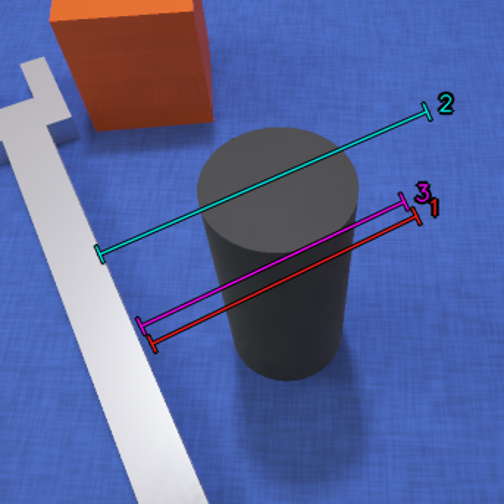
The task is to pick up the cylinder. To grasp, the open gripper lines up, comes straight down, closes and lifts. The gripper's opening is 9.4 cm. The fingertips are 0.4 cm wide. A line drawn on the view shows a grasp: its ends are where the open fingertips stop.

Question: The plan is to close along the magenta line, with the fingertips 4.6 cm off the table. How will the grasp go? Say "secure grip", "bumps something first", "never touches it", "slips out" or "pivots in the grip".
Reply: secure grip
